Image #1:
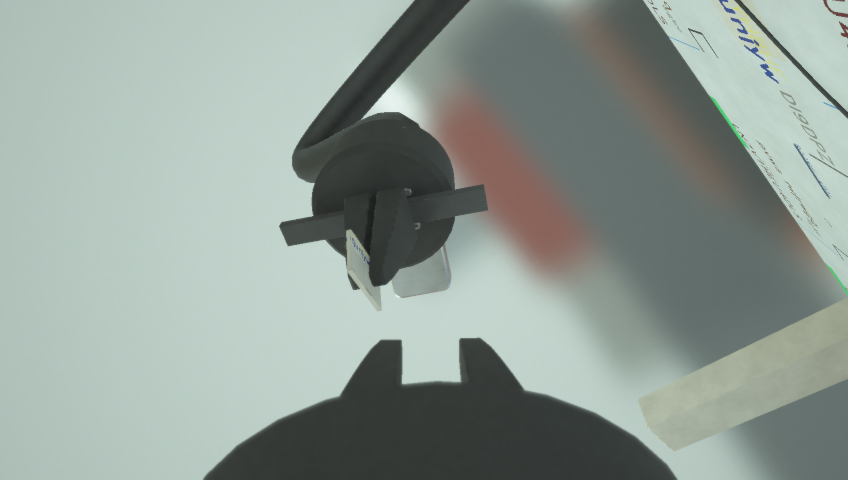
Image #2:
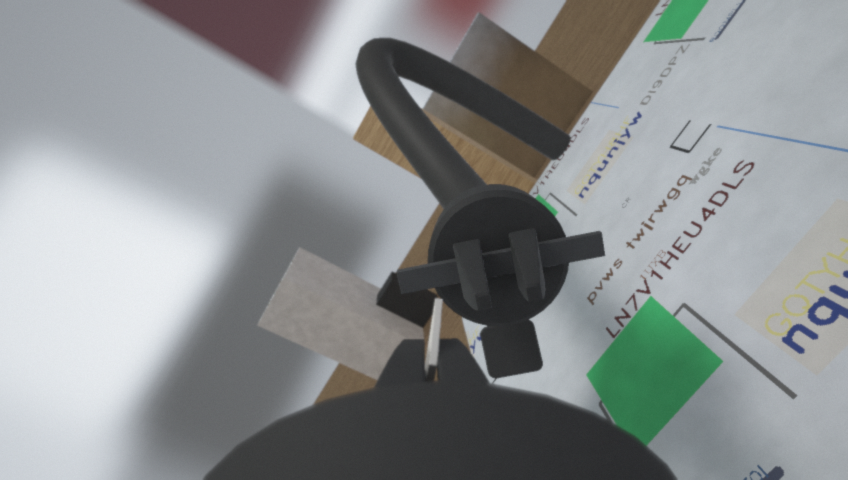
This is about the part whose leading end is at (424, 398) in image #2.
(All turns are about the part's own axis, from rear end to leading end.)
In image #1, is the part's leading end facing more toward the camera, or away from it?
toward
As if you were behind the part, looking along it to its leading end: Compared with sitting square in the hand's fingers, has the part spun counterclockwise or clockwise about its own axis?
clockwise
